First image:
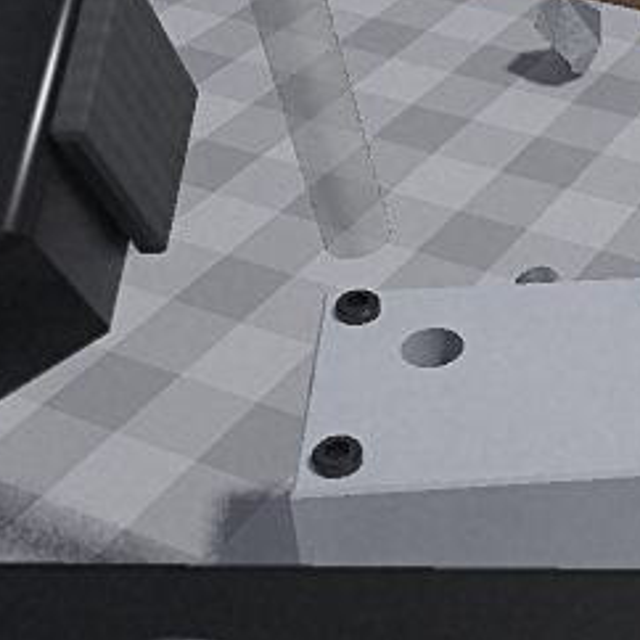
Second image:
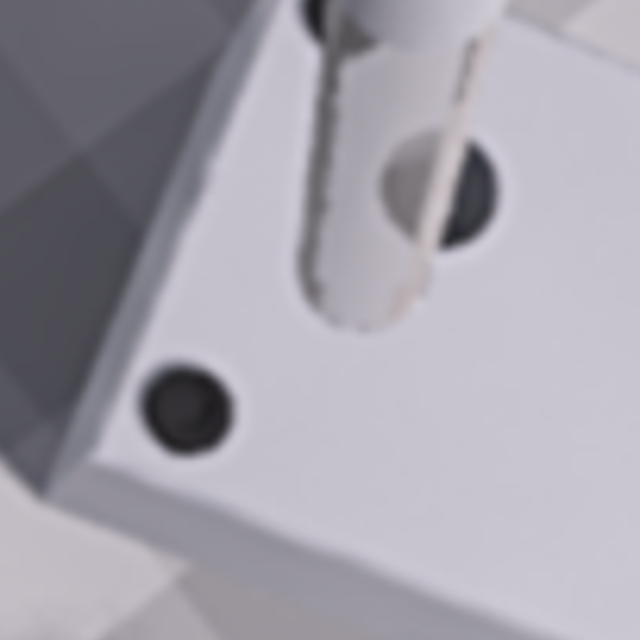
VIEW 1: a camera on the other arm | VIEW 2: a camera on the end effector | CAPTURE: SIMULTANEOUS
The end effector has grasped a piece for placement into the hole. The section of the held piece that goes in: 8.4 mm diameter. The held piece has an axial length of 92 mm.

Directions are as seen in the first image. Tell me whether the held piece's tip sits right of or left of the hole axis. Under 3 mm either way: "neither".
left
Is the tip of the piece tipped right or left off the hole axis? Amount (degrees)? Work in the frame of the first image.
right, 8°
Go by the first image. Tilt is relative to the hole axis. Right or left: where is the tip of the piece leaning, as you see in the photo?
right
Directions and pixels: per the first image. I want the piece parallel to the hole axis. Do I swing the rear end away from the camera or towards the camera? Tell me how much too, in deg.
towards, 8°
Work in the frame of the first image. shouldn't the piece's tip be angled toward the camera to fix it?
no
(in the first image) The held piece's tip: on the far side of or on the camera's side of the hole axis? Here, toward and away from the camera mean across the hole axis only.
camera's side
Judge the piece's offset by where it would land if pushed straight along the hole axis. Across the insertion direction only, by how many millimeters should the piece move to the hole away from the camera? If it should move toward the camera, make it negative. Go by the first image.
+12.6 mm
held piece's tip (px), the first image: (359, 243)
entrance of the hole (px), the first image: (432, 347)
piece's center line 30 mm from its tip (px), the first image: (293, 19)
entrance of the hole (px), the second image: (440, 189)
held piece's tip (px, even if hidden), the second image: (361, 271)
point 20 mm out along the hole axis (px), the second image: (500, 137)
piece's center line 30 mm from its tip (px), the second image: (397, 91)
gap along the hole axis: 27.9 mm
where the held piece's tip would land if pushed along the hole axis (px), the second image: (294, 327)
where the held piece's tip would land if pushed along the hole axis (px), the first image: (380, 414)
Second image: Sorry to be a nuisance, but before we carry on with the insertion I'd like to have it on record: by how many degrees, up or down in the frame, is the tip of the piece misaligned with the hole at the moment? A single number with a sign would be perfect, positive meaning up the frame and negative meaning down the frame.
-10°
